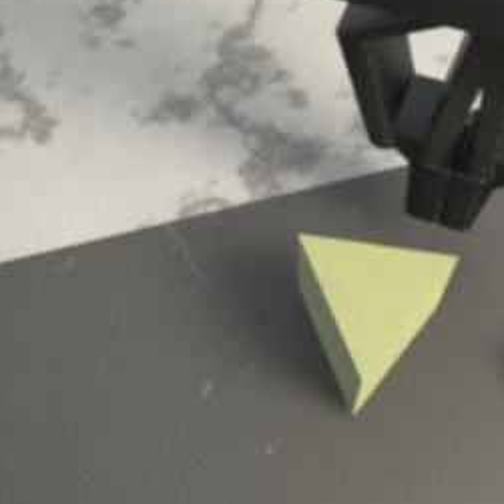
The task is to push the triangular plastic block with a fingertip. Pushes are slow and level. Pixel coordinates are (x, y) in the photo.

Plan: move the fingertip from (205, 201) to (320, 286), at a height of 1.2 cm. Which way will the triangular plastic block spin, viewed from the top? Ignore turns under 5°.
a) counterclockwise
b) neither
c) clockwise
b
